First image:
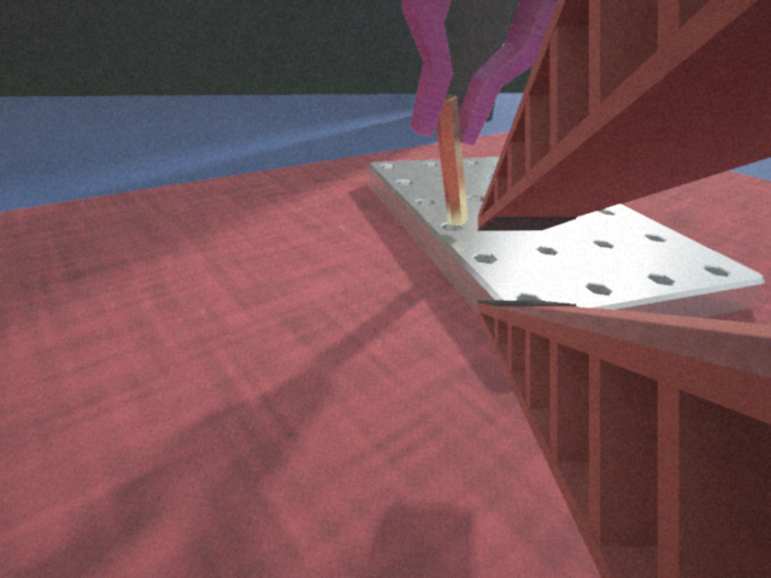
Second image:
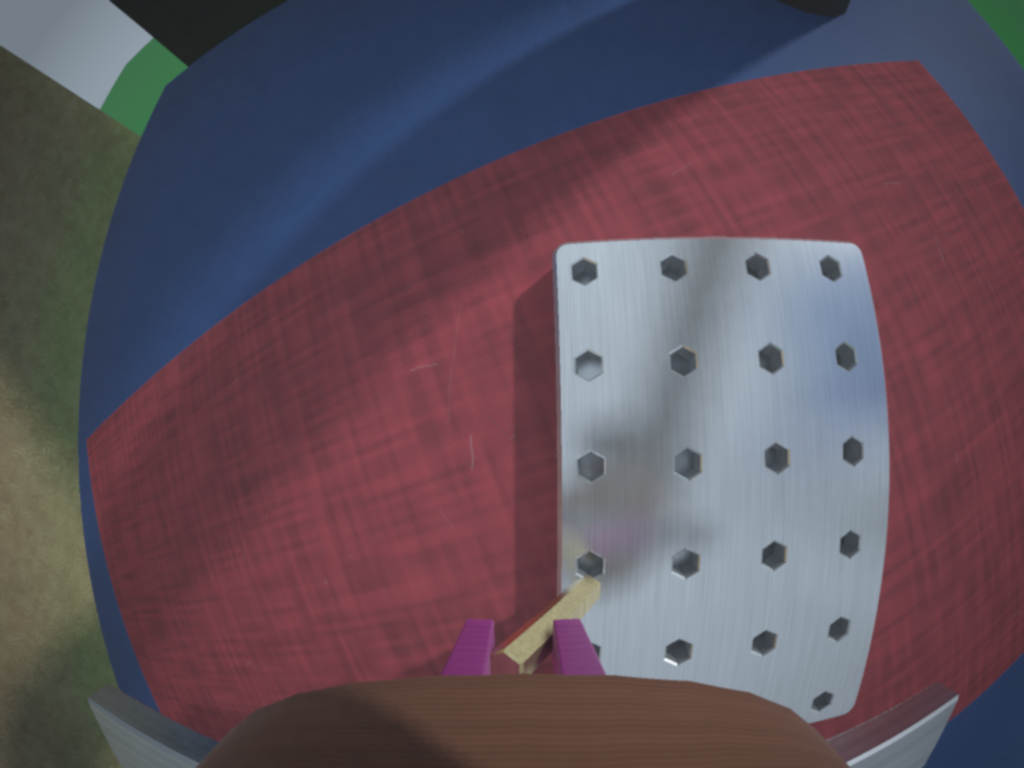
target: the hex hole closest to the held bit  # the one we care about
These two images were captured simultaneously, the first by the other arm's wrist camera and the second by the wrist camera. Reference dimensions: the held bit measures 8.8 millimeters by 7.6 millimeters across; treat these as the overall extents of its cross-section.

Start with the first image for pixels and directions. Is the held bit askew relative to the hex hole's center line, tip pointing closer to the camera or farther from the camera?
Farther
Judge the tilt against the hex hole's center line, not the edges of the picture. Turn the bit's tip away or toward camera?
toward
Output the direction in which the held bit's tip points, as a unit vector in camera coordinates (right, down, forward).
[0.19, 0.79, 0.58]
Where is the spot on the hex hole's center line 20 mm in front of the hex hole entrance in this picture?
[457, 183]
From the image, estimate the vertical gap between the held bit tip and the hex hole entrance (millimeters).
5 mm
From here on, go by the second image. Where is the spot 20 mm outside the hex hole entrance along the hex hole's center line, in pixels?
[586, 587]
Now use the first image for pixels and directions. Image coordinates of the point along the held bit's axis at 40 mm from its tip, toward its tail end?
[448, 129]
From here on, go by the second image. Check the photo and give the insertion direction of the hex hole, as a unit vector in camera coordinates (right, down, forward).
[0.22, 0.14, 0.97]
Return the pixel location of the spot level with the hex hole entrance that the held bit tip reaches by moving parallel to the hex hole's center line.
[589, 582]
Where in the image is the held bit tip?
[588, 588]
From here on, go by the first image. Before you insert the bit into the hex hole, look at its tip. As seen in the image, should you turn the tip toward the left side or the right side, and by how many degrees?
The left side, 12.7 degrees
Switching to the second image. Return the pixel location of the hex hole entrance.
[590, 566]
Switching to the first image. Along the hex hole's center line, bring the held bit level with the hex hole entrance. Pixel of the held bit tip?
[456, 231]
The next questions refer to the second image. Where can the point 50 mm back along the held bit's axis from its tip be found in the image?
[508, 665]
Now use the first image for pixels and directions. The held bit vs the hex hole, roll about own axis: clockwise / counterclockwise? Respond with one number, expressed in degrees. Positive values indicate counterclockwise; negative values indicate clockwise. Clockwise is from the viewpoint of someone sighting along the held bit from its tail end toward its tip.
0.0
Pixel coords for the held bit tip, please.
[457, 221]
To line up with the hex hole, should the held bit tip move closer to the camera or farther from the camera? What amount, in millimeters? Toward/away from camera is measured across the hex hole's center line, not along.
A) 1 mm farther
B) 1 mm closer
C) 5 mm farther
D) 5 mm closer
C
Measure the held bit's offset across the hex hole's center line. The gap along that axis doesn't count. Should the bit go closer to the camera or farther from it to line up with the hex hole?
Farther
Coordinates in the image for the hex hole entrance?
[451, 226]
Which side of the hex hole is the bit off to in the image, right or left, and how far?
Right, 2 mm
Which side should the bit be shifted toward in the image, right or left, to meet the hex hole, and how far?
Left, 2 mm
